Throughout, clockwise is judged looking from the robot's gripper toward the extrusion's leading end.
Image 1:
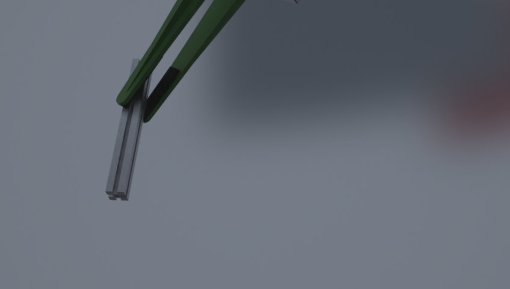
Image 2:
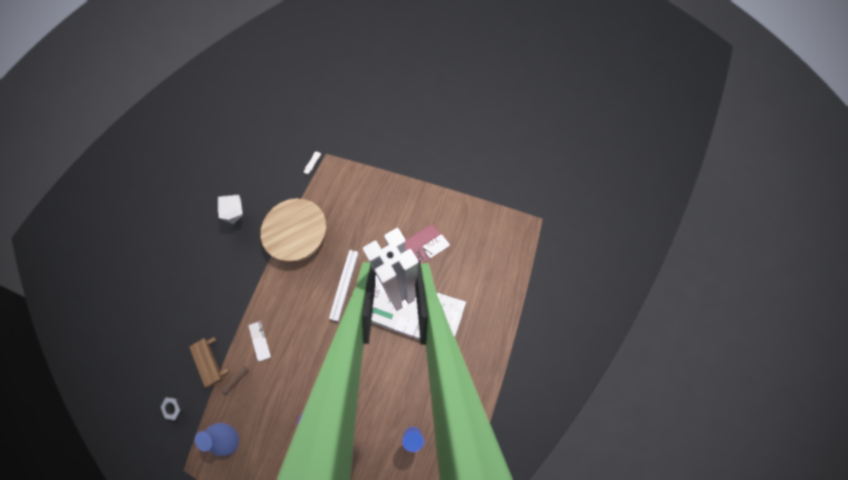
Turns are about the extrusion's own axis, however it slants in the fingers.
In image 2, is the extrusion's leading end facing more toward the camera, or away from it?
Away
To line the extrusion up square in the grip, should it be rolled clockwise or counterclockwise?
Clockwise
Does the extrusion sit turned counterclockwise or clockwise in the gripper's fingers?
Counterclockwise
